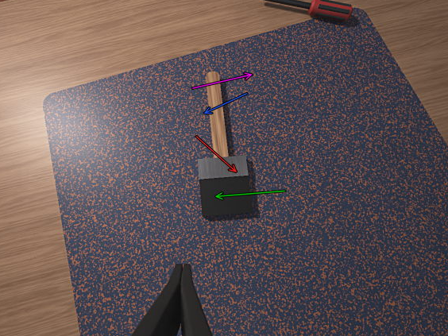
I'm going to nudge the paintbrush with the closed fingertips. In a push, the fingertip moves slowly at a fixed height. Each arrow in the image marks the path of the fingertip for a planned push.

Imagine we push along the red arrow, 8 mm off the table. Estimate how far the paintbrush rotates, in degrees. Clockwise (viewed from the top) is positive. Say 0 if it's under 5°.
0
